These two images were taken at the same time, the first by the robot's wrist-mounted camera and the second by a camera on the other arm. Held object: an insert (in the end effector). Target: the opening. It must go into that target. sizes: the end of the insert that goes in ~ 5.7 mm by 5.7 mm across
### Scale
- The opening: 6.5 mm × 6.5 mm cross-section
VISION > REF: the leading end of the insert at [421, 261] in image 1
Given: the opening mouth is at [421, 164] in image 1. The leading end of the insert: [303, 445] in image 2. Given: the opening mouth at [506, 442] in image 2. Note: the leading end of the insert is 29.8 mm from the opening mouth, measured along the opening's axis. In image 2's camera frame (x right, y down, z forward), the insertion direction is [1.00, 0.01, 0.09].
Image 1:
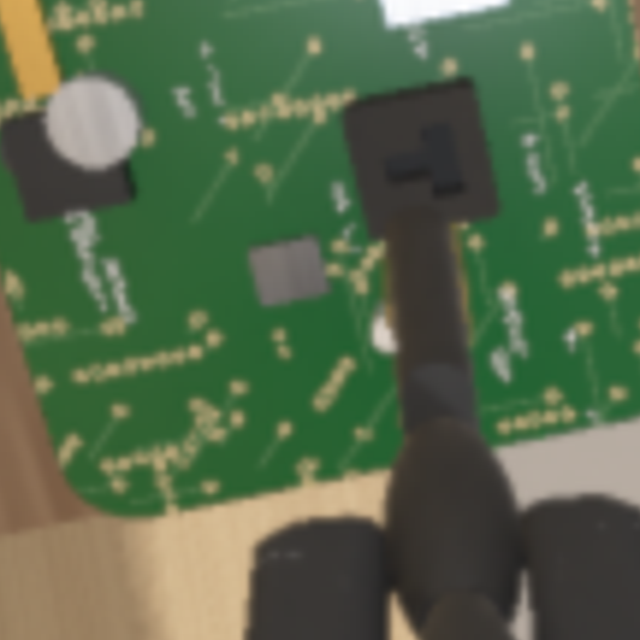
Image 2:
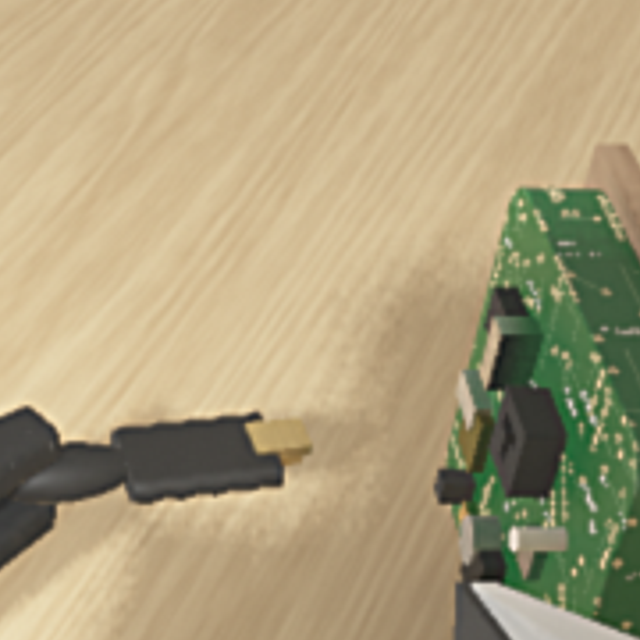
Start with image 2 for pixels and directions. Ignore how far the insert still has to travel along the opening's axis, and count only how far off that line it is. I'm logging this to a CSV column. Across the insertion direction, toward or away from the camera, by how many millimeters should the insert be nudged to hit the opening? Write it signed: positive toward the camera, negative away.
-1
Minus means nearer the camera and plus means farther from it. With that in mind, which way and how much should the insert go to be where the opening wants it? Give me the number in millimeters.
+1 mm
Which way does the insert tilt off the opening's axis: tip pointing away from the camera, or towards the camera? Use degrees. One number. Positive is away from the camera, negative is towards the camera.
10
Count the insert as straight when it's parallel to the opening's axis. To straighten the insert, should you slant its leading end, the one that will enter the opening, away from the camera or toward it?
toward
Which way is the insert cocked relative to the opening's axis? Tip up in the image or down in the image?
Up
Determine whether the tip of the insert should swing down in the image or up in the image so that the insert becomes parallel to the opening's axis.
Down
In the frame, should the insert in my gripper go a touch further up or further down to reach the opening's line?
up
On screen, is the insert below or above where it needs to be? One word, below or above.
below
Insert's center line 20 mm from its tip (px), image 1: [437, 399]
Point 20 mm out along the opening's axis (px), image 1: [419, 214]
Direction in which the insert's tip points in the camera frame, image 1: [-0.14, -0.50, 0.85]
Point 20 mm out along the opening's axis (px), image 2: [369, 439]
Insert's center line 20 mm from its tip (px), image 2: [168, 460]
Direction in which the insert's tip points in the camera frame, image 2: [0.96, -0.12, 0.25]
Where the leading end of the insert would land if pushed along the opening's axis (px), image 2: [508, 448]
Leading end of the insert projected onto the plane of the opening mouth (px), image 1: [423, 180]
